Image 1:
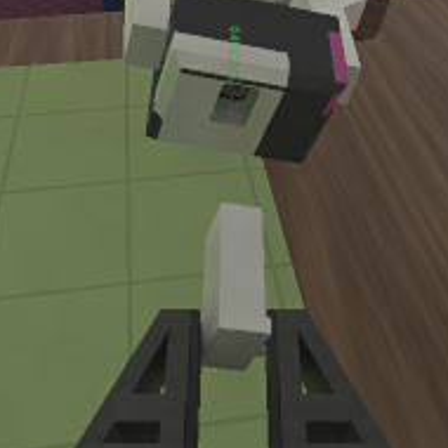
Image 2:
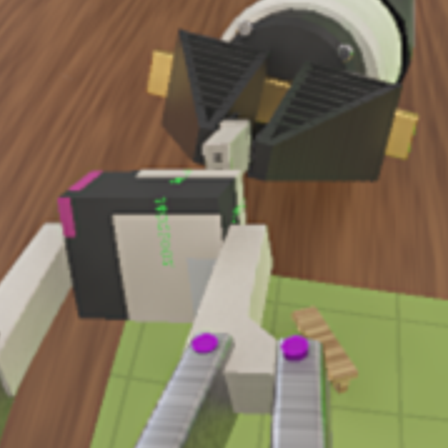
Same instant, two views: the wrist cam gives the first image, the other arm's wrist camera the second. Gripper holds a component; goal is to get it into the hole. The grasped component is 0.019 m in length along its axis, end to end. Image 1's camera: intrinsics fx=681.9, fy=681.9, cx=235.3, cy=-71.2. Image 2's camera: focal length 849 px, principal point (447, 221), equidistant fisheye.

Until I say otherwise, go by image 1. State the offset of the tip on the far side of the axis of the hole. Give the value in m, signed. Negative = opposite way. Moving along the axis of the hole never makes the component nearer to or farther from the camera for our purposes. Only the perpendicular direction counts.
-0.0027
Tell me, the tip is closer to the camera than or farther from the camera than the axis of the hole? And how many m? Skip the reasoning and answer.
Closer, 0.0027 m
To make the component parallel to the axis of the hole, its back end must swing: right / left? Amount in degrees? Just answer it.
0 degrees
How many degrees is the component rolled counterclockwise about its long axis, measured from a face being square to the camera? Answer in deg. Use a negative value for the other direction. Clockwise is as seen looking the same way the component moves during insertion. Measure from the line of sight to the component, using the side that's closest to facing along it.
-15
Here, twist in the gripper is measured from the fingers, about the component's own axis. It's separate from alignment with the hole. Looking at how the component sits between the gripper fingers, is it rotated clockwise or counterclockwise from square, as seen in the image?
Clockwise
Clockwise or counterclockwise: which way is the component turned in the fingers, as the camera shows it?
clockwise
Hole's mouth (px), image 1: (234, 105)
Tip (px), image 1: (232, 222)
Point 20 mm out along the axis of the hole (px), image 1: (234, 201)
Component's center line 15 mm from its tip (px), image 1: (232, 322)
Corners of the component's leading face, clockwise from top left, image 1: (221, 200), (263, 207), (243, 243), (204, 238)
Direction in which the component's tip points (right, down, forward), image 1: [0.00, -0.60, 0.80]
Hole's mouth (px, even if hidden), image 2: (184, 211)
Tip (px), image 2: (218, 165)
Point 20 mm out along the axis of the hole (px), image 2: (209, 182)
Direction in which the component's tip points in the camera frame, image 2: [-0.02, 0.36, -0.93]
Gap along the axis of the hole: 0.0254 m
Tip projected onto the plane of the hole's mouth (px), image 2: (186, 200)
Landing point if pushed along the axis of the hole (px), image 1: (233, 96)
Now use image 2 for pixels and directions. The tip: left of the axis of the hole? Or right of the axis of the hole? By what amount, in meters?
Right, 0.0009 m
